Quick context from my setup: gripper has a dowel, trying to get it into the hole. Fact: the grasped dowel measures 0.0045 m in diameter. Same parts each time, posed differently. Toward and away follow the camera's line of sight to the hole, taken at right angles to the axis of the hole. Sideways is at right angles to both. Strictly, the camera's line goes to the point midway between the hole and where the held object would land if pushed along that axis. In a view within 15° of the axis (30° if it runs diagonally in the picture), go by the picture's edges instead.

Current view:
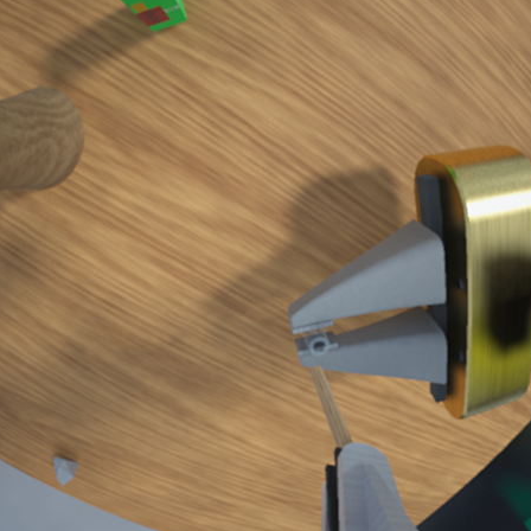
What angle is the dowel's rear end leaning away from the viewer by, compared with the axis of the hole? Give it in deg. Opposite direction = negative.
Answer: 0.0
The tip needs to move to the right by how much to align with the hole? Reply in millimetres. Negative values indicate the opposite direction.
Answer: 4.4
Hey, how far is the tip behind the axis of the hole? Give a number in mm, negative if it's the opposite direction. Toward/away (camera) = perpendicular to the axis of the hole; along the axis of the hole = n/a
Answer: -7.3
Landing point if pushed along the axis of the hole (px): (303, 336)
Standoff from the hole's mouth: 22.6 mm

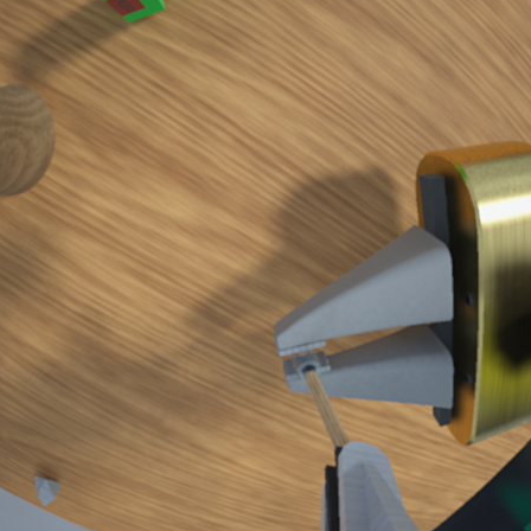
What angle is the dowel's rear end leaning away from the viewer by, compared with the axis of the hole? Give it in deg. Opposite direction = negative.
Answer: -1.2
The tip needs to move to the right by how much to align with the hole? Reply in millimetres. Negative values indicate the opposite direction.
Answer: 0.2
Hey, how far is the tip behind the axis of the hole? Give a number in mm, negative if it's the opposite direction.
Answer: -0.1
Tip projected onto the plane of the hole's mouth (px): (308, 371)
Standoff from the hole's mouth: 3.2 mm

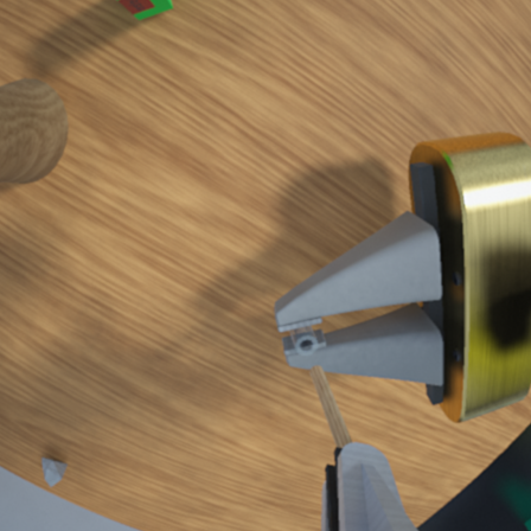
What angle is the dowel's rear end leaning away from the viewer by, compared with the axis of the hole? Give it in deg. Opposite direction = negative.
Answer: 0.0
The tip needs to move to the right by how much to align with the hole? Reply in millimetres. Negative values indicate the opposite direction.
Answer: 0.0
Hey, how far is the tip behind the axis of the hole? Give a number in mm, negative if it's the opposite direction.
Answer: 0.0
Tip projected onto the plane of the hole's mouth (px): (306, 345)
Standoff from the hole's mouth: 15.8 mm

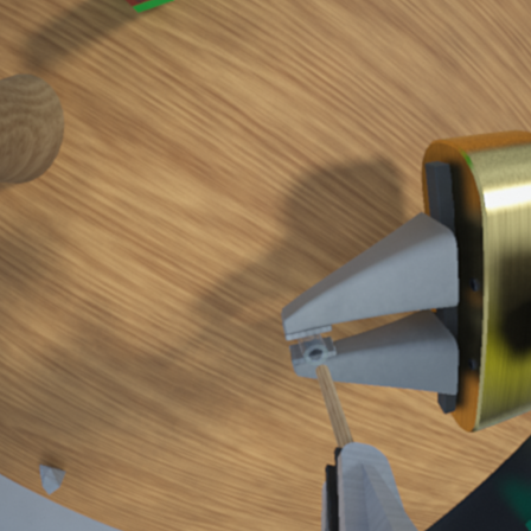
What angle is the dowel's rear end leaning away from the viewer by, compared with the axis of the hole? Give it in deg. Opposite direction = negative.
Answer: -1.0
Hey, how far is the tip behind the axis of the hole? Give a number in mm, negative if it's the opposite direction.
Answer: 1.6
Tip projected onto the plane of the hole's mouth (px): (317, 358)
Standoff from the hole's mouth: 6.7 mm

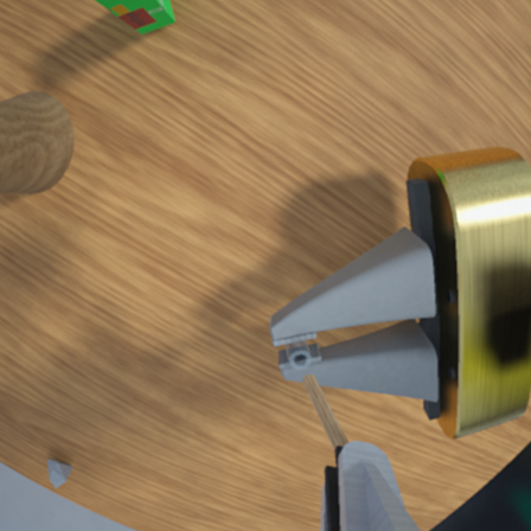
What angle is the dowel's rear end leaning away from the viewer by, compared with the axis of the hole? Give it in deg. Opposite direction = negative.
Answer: -1.4
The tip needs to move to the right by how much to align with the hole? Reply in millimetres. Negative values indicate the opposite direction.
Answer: -1.1
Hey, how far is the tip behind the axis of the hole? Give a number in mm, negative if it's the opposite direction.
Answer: -2.1
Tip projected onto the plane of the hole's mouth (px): (302, 355)
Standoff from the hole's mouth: 15.2 mm

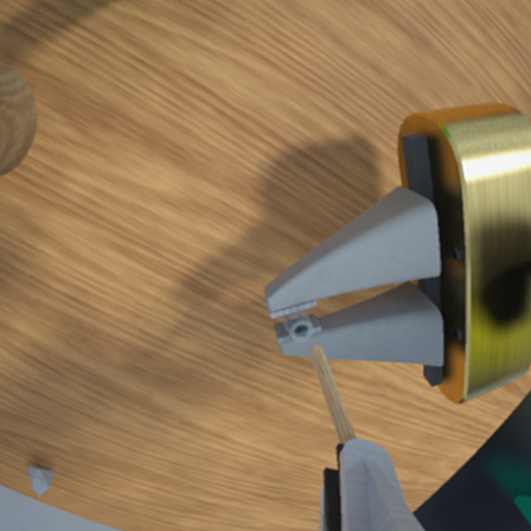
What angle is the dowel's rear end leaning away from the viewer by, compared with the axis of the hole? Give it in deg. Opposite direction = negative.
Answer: 6.7
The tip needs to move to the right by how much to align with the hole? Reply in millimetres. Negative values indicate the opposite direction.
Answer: -1.4
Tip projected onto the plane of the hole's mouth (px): (305, 330)
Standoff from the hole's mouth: 11.9 mm

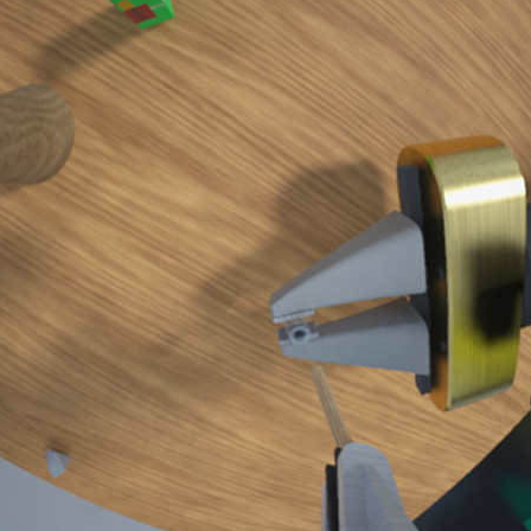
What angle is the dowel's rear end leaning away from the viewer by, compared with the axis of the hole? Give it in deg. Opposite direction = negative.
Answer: 0.0
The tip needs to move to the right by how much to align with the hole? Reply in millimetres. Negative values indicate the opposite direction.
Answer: -1.2
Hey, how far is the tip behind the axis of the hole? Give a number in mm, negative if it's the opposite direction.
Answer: -1.8
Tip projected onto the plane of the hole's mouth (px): (301, 331)
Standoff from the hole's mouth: 26.9 mm

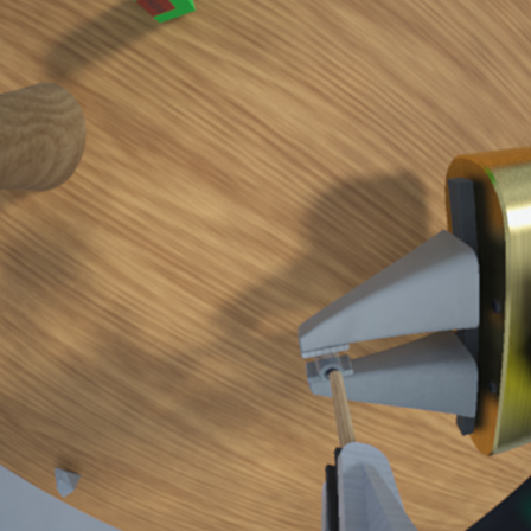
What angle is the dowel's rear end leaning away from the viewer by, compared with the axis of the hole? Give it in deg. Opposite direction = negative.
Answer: -3.8
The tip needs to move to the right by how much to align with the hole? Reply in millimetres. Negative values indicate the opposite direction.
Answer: -1.1
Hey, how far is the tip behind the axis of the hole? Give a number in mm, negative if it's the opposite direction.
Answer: 0.8
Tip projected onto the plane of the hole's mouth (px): (335, 374)
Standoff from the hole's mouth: 0.3 mm
